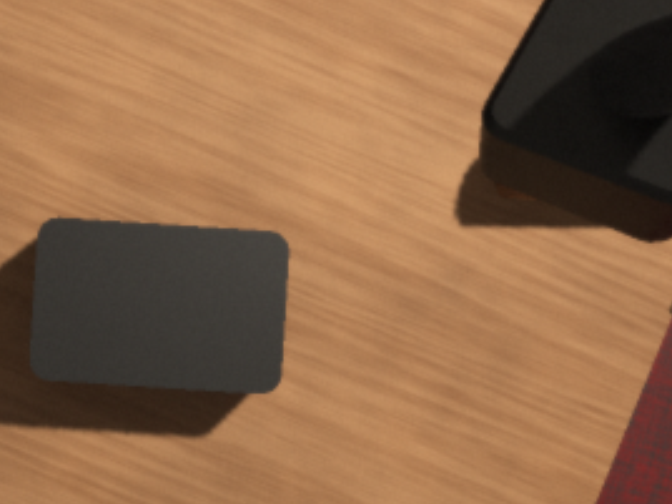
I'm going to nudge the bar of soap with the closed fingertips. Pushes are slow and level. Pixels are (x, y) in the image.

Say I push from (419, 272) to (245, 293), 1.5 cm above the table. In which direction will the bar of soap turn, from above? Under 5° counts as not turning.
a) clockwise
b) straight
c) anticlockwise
b
